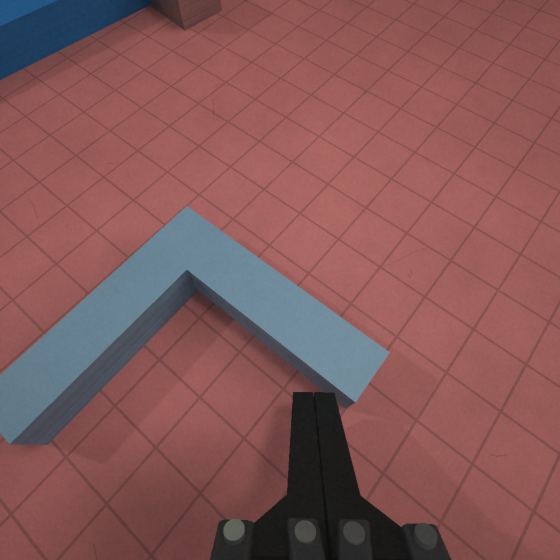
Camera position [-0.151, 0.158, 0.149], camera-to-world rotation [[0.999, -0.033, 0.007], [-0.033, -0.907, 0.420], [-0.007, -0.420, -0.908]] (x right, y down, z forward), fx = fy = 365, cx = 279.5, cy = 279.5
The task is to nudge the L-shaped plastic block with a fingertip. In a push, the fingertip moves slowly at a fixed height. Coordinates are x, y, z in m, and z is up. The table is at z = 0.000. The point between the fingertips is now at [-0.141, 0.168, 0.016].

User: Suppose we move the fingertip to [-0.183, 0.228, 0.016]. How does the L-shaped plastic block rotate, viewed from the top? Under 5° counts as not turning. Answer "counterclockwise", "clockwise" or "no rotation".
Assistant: counterclockwise
